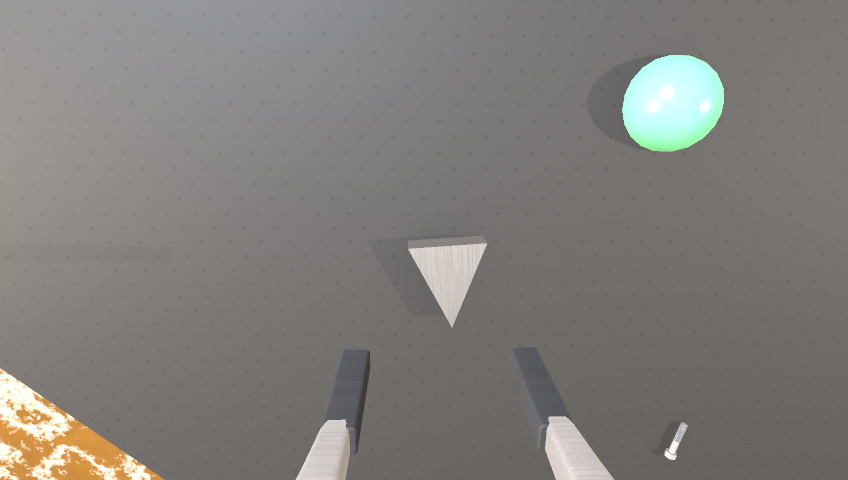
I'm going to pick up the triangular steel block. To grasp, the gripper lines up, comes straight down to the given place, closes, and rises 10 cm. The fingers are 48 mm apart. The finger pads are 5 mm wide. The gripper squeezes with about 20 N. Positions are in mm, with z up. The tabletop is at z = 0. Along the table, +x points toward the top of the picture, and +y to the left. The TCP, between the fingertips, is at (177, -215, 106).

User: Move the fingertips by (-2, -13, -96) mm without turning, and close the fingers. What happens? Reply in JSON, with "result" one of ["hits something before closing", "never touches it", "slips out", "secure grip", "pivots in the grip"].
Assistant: {"result": "secure grip"}
